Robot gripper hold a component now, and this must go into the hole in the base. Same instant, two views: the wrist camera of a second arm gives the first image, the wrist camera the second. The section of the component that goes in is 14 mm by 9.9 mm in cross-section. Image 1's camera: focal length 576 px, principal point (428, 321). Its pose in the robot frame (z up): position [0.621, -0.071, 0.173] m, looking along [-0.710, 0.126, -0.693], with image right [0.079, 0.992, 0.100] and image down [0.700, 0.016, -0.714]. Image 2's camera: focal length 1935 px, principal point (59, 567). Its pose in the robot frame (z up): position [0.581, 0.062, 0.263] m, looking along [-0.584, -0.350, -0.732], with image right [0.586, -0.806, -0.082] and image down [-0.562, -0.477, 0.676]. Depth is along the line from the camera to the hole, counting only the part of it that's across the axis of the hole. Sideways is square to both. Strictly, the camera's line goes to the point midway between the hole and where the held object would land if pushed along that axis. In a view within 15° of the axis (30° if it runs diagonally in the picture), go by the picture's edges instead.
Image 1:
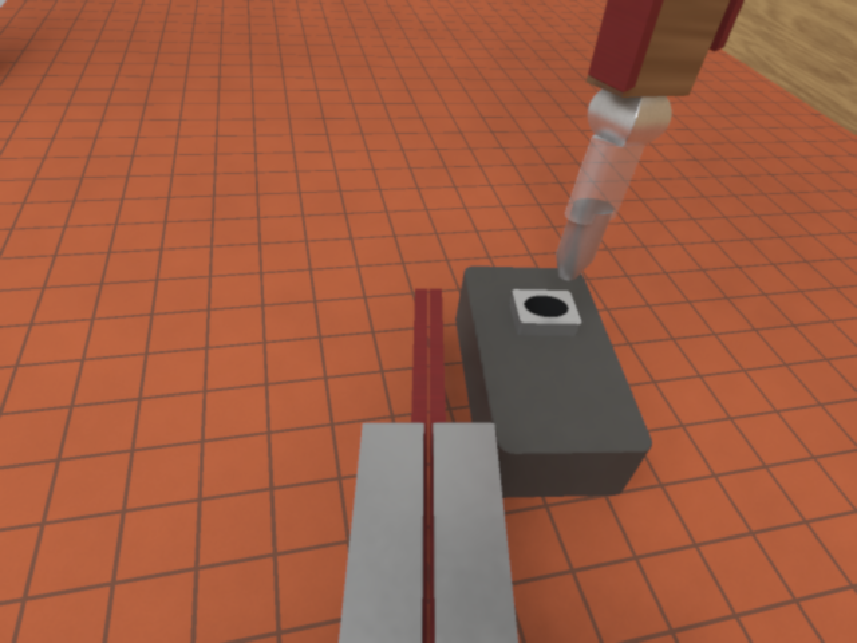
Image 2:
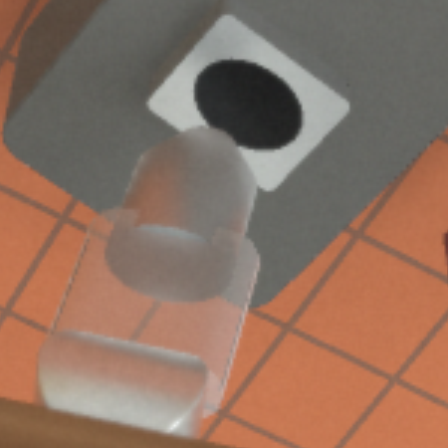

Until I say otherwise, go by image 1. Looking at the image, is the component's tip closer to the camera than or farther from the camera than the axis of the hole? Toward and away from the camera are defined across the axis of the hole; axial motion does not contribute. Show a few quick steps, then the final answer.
Image 1: leading end at (567, 275), hole at (546, 306)
Image 2: leading end at (208, 144), hole at (248, 105)
Let g be the gap along the axis, d the offset away from image 1's camera, and s the offset to the right in image 1
s ≈ 3.2 mm
In image 1 it looks 10.8 mm out along the axis: 0.77 g + 0.64 d - 0.01 s = 10.8
In image 2 it looks -4.5 mm across the axis (right is positive): -0.9 d - 0.44 s = -4.5
Solving: g = 11.2 mm, d = 3.4 mm
=> Farther
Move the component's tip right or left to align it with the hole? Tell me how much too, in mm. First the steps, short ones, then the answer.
Leading end at (567, 275), hole at (546, 306)
Gap along the axis ≈ 11.2 mm
Pushed straight in, it lands at (558, 302)
Its miss has a component of 10.1 px right
Scale that way ≈ 3.19 px/mm
Offset = 10.1 / 3.19 = 3.2 mm
=> 3.2 mm left
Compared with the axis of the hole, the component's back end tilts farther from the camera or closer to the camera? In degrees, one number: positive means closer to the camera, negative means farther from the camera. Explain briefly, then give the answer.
Leading end at (567, 275)
50 mm back along its center line: (630, 112)
If it were straight, that would be at (621, 120)
The difference has a component of 12.4 px farther from the camera
At about 1.56 px/mm, that's 12.4 / 1.56 = 7.9 mm
Its back end leans asin(7.9 / 50) = 9° that way, so its leading end points closer to the camera
=> -9
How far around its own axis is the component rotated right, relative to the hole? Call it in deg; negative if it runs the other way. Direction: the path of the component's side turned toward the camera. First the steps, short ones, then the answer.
Across its leading end, its midline runs from (561, 271) to (573, 279)
Matched to the hole, that would run from (565, 271) to (569, 280)
So it's rolled about 31° right
=> 31
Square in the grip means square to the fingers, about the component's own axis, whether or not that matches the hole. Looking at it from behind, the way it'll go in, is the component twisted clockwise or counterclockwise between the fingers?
clockwise
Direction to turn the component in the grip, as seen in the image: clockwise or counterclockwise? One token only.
counterclockwise
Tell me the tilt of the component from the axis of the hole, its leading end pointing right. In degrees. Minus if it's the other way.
-2
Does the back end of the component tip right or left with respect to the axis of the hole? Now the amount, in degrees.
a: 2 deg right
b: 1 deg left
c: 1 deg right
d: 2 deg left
a
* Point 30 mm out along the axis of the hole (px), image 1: (572, 228)
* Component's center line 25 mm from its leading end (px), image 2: (165, 272)
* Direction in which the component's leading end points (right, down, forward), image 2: [0.23, -0.70, 0.68]
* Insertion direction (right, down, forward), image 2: [0.08, -0.68, 0.73]
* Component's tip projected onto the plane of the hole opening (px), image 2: (210, 96)
